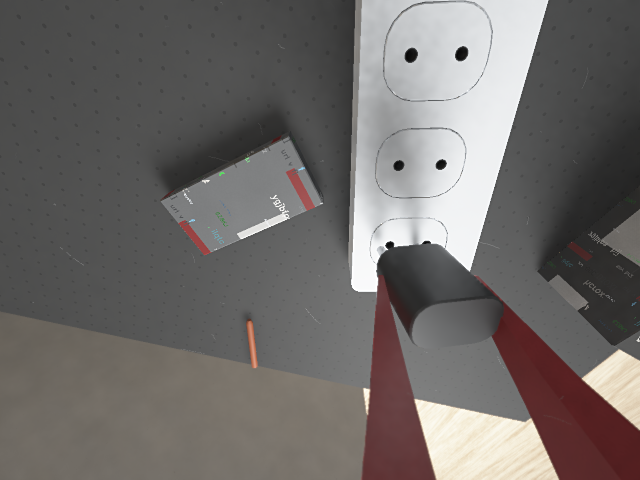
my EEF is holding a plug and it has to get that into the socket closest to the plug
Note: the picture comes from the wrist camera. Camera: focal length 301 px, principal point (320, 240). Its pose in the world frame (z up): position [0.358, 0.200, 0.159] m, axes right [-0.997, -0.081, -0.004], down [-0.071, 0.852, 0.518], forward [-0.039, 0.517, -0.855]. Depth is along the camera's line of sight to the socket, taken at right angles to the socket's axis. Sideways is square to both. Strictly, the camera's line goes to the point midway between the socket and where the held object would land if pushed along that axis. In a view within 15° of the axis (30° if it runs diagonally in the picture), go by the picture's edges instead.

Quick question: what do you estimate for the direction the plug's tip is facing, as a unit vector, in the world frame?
[0.12, 0.10, -0.99]

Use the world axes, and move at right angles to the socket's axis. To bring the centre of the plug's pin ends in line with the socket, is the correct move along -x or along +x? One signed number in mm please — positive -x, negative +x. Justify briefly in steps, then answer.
Move right ≈ 5.2 mm, along [-0.85, -0.53, 0.00]
Move farther from the camera ≈ 1.9 mm, along [-0.53, 0.85, 0.00]
x: 5.2 × -0.85 + 1.9 × -0.53 = -5.4 mm
=> +5.4

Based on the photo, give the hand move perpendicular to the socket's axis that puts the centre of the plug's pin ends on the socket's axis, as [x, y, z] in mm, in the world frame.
[-5.4, -1.1, 0.0]

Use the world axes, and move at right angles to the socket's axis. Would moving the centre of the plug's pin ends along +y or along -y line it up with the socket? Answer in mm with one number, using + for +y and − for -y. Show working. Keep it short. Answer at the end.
Move right ≈ 5.2 mm, along [-0.85, -0.53, 0.00]
Move farther from the camera ≈ 1.9 mm, along [-0.53, 0.85, 0.00]
y: 5.2 × -0.53 + 1.9 × 0.85 = -1.1 mm
=> -1.1

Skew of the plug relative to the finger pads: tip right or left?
left

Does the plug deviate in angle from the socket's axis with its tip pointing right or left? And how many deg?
9 degrees left

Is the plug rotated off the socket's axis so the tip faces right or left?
left

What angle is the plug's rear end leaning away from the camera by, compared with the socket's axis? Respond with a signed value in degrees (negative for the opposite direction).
-1

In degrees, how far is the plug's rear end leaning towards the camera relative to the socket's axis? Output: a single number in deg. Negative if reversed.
+1

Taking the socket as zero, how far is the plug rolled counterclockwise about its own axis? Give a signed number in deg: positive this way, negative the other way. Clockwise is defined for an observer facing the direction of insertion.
0

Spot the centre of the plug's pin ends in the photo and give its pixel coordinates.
(398, 247)

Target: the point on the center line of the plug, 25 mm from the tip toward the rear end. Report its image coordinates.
(418, 273)

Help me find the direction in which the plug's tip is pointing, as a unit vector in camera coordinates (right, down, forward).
[-0.12, -0.43, 0.89]

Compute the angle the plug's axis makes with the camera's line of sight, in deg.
35

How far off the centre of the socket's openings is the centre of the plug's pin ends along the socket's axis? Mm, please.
1.6 mm

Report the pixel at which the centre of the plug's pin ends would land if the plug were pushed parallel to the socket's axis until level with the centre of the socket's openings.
(397, 245)

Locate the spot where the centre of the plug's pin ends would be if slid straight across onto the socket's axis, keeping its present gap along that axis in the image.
(408, 246)

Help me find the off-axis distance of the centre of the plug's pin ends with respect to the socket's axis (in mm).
5.5
